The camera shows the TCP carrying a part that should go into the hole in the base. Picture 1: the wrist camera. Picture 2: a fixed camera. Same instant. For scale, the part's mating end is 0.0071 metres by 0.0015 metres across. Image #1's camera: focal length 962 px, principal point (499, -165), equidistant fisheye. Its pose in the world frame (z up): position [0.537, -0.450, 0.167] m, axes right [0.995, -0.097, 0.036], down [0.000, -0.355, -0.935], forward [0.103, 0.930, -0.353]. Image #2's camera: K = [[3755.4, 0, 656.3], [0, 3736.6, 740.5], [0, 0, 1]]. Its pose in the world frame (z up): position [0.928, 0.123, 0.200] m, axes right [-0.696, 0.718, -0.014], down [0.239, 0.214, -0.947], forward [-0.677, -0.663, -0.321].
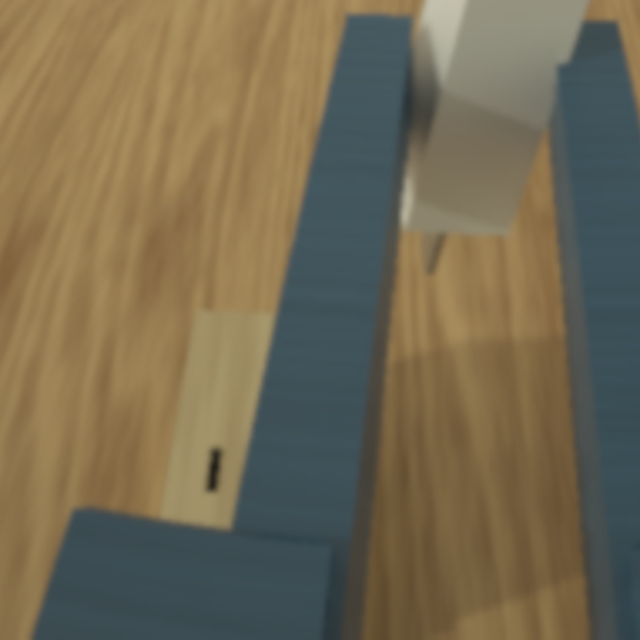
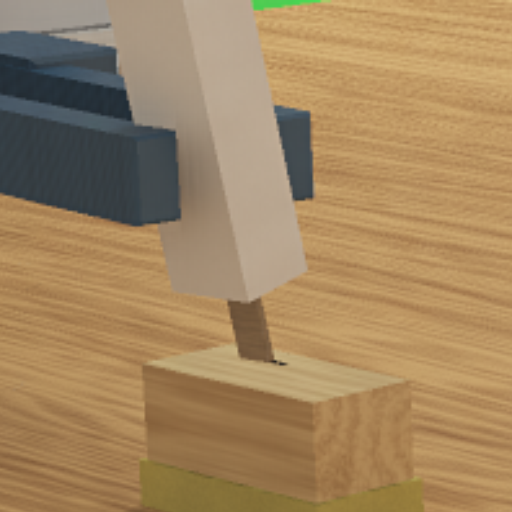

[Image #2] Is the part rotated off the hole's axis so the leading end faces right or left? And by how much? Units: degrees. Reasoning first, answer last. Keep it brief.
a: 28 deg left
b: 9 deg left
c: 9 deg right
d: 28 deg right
Leading end at (257, 359)
50 mm back along its center line: (193, 70)
If it were straight, that would be at (242, 55)
The difference has a component of 48.7 px left
At about 6.29 px/mm, that's 48.7 / 6.29 = 7.7 mm
Its top leans asin(7.7 / 50) = 9° that way, so its leading end points right
So: c
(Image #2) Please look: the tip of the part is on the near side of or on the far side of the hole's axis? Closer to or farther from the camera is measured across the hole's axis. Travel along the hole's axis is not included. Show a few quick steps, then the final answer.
Image #2: leading end at (257, 359), hole at (272, 361)
Image #1: leading end at (427, 257), hole at (214, 469)
Let g be the gap along the axis, d the offset away from image #2's camera, and s the offset to the right in image #2
s ≈ -2.6 mm
In image #2 it looks 0.5 mm out along the axis: 0.98 g + 0.22 d = 0.5
In image #1 it looks 38.7 mm across the axis (right is positive): -0.87 d - 0.49 s = 38.7
Solving: g = 10.2 mm, d = -43.0 mm
So: Near side
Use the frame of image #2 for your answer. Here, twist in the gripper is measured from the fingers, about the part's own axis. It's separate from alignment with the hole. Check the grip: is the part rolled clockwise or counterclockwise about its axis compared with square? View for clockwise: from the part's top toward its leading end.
Counterclockwise
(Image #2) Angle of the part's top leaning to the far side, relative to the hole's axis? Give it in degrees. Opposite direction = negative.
-8
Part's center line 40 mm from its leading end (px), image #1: (491, 36)
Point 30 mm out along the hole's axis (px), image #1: (171, 331)
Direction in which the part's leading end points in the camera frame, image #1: [-0.24, 0.92, 0.32]
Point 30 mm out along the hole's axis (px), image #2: (264, 193)
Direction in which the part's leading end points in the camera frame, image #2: [0.15, 0.88, 0.46]
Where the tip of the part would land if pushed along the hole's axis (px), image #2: (260, 419)
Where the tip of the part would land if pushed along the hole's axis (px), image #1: (427, 302)
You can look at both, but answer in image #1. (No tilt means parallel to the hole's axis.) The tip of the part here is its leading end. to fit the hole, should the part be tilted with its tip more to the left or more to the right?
right
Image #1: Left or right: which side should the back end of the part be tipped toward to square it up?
Left
